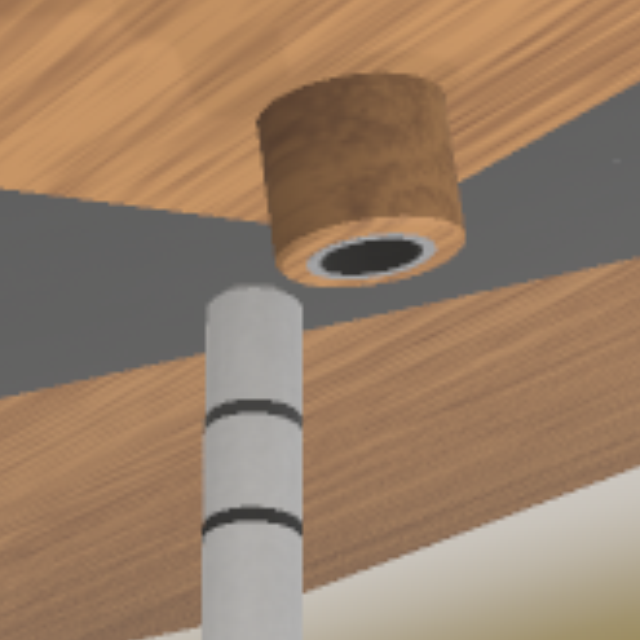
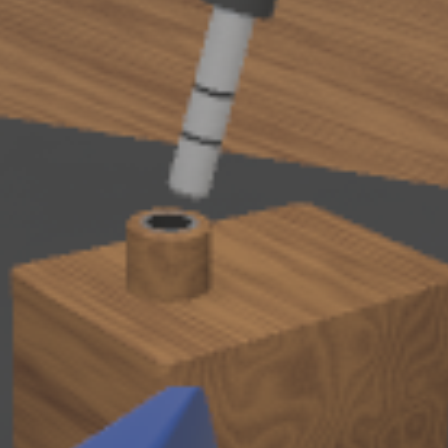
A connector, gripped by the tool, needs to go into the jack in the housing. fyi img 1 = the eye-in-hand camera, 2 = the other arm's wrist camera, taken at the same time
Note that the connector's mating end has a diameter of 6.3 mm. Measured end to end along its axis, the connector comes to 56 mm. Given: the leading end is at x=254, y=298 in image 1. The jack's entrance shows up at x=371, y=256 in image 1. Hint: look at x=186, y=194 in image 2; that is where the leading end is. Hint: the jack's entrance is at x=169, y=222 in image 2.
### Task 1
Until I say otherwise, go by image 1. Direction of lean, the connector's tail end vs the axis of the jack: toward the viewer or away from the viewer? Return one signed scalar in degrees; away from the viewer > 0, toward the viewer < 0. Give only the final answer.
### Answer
-11.4
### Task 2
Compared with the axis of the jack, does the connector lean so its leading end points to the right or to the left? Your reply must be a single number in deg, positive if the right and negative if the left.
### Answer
+6.5
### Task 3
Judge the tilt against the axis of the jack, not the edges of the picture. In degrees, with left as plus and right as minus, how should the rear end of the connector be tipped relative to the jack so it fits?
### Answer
-6.5°
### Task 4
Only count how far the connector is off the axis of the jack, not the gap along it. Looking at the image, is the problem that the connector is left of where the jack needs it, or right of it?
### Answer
It's left of it.
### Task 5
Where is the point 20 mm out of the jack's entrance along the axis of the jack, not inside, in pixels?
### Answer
x=411, y=549
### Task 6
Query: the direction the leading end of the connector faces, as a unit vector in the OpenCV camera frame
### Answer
[0.02, -0.92, 0.40]
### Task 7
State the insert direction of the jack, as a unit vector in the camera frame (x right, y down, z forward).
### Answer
[-0.12, -0.97, 0.22]
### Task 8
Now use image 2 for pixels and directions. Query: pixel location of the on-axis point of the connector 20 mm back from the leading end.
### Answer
x=219, y=70
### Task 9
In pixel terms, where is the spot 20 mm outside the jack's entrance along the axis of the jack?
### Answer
x=172, y=93
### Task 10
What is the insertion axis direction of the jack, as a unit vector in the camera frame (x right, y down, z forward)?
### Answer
[-0.08, 0.94, 0.32]
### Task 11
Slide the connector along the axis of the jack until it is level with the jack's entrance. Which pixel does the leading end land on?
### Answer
x=186, y=205
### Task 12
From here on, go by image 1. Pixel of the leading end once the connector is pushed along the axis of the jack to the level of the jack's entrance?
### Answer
x=251, y=271
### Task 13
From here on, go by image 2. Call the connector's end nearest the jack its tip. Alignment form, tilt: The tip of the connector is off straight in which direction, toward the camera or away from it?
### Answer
The tip is off straight by 3.4° toward the camera.
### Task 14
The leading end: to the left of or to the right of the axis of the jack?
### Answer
Right
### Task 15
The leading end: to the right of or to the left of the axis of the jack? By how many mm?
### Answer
2.5 mm right
